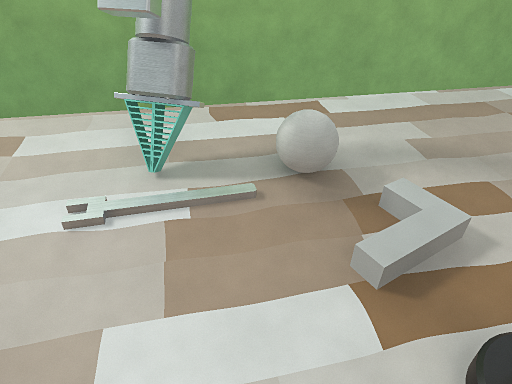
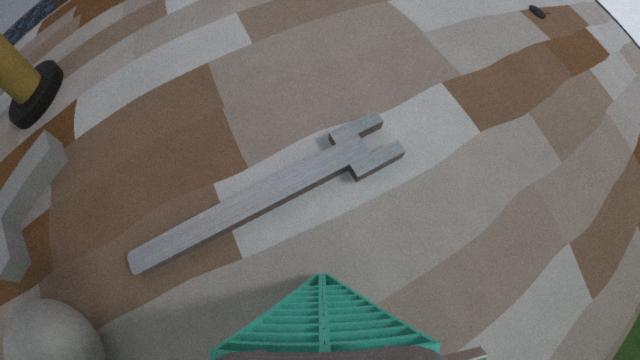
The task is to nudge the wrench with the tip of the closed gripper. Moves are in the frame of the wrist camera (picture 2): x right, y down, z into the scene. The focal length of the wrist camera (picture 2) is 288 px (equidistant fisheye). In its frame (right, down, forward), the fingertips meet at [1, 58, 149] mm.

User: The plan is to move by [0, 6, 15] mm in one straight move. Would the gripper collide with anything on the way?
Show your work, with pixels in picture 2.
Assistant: Path of the gripper's tip: [322, 287] to [322, 287]
Height above the table: 4 mm to -12 mm
After 1 mm, a finger hits the table at [323, 300].
Answer: Yes

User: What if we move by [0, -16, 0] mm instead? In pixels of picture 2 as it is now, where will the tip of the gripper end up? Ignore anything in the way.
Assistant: [322, 259]
